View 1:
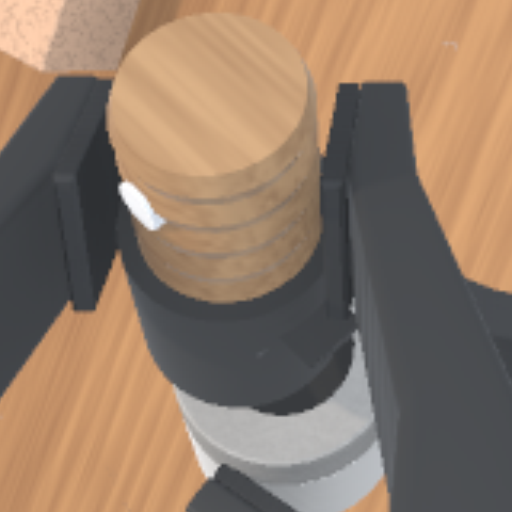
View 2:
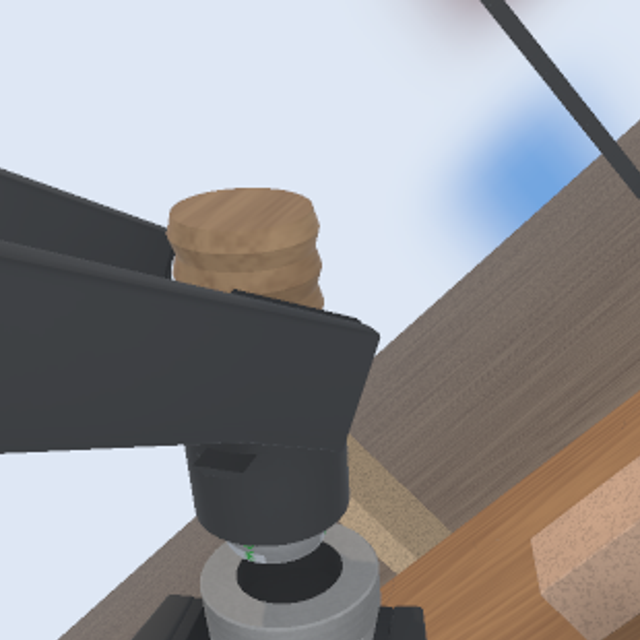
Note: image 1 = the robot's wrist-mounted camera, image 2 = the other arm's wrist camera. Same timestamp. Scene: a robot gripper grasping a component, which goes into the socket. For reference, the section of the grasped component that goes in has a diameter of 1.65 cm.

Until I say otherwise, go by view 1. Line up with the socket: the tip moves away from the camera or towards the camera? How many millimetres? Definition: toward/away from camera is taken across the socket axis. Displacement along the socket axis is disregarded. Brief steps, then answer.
View 1: tip at x=249, y=332, socket at x=285, y=347
View 2: tip at x=276, y=533, socket at x=289, y=568
Let g be the gap along the axis, d the offset away from view 1's camera, and s the offset to the right in view 1
s ≈ -4.0 mm
In view 1 it looks 2.7 mm out along the axis: 0.39 g + 0.92 d + 0.03 s = 2.7
In view 2 it looks 6.0 mm out along the axis: 0.79 g + 0.34 d - 0.51 s = 6.0
Solving: g = 4.5 mm, d = 1.2 mm
Answer: 1.2 mm towards

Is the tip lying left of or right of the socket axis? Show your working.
Tip at x=249, y=332, socket at x=285, y=347
Gap along the axis ≈ 4.5 mm
Pushed straight in, it lands at x=252, y=346
Its miss has a component of 32.1 px left
Scale that way ≈ 8.03 px/mm
Offset = 32.1 / 8.03 = 4.0 mm
Answer: Left

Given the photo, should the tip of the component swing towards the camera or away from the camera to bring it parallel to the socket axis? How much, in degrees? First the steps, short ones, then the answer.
Tip at x=249, y=332
50 mm back along its center line: x=213, y=110
If it were straight, that would be at x=204, y=119
The difference has a component of 7.8 px away from the camera
At about 8.79 px/mm, that's 7.8 / 8.79 = 0.9 mm
Its tail end leans asin(0.9 / 50) = 1° that way, so its tip points towards the camera
Answer: 1° away

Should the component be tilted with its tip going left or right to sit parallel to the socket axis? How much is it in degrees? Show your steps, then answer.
Tip at x=249, y=332
50 mm back along its center line: x=213, y=110
If it were straight, that would be at x=204, y=119
The difference has a component of 10.5 px right
At about 10.51 px/mm, that's 10.5 / 10.51 = 1.0 mm
Its tail end leans asin(1.0 / 50) = 1° that way, so its tip points left
Answer: 1° right
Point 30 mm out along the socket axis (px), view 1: x=267, y=237
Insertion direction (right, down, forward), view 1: [0.00, 0.63, 0.78]
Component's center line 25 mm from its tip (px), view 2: x=262, y=399
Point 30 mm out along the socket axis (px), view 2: x=268, y=407
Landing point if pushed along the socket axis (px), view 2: x=279, y=555

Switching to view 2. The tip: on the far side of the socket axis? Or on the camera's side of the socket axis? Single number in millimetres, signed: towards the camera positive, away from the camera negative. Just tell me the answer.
-3.9
